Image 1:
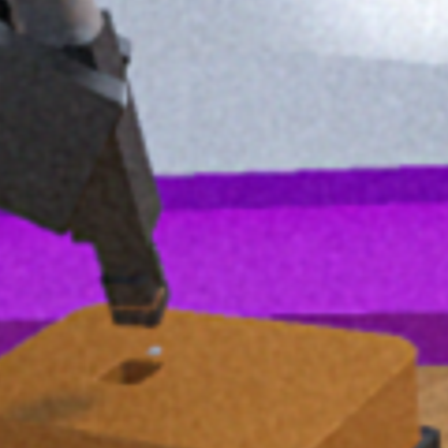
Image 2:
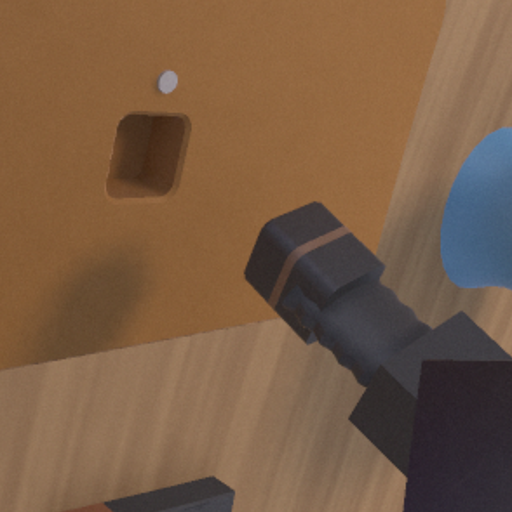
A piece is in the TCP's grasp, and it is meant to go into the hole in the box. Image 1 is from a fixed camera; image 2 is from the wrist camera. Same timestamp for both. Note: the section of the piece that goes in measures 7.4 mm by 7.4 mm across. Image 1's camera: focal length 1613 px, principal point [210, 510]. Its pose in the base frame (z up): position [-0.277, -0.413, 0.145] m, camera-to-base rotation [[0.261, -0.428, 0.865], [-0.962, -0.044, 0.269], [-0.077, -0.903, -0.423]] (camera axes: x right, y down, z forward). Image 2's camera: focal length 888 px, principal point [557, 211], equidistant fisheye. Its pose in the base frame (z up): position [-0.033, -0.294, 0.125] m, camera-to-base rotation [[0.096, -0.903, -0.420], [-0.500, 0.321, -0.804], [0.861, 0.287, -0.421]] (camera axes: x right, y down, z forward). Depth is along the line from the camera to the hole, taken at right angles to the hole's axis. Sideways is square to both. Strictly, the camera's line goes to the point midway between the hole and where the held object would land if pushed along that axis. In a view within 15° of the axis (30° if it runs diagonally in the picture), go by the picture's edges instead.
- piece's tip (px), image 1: [142, 309]
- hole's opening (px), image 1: [128, 371]
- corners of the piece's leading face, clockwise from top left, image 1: [125, 290], [173, 292], [160, 329], [111, 326]
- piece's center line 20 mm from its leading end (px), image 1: [110, 201]
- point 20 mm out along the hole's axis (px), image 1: [109, 244]
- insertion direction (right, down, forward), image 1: [0.12, 0.87, 0.48]
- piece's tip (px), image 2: [280, 238]
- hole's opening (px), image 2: [148, 158]
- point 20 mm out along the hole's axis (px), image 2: [301, 244]
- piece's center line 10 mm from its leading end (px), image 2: [358, 317]
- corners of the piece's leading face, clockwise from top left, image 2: [262, 221], [323, 196], [297, 253], [239, 280]
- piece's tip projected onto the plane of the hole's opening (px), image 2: [197, 191]
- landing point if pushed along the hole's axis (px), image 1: [153, 385]
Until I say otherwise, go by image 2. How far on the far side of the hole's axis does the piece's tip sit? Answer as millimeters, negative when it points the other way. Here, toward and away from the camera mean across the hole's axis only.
7.4
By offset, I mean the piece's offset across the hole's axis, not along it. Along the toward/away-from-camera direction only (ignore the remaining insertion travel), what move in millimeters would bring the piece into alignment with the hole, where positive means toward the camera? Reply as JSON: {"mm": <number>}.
{"mm": 7.4}
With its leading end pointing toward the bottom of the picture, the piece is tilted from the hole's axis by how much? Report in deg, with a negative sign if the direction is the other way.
-16
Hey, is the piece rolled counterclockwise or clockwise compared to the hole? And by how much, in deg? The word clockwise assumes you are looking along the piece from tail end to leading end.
14° counterclockwise
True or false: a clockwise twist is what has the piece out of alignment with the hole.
False
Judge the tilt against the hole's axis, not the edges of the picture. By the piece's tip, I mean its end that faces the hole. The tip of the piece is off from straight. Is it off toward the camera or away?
toward
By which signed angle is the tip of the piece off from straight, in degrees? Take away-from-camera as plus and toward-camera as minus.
-15°
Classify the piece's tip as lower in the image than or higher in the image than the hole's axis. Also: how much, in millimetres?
0.3 mm lower
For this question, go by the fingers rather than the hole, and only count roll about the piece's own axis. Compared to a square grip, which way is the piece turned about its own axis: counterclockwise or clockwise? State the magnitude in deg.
20° clockwise
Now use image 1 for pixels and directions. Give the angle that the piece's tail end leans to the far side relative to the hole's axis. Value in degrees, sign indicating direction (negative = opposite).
-21
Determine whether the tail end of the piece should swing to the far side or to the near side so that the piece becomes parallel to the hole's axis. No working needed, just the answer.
far side
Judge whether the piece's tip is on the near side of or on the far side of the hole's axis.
near side
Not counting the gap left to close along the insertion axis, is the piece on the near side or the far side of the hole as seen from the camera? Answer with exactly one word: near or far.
near
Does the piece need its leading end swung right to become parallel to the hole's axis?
no
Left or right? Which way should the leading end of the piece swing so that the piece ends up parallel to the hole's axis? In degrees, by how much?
6° left
